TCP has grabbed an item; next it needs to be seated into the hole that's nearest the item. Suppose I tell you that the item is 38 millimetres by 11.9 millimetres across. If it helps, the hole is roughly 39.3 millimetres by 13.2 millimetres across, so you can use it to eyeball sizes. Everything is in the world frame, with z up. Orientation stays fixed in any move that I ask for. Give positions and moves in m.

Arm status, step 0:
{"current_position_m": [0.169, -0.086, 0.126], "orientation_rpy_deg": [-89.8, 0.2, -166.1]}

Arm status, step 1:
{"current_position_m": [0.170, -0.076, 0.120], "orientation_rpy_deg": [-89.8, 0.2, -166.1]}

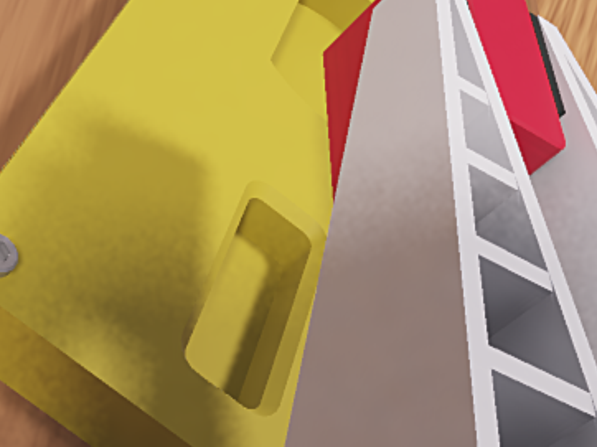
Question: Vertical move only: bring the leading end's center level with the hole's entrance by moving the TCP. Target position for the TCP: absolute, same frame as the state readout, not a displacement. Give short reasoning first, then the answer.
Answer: Now at [0.170, -0.076, 0.120]
Move by [0.000, 0.000, -0.028]
x: 0.170 + 0.000 = 0.170
y: -0.076 + 0.000 = -0.076
z: 0.120 - 0.028 = 0.092
=> [0.170, -0.076, 0.092]

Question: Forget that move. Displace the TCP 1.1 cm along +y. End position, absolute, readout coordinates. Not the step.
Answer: [0.170, -0.065, 0.120]
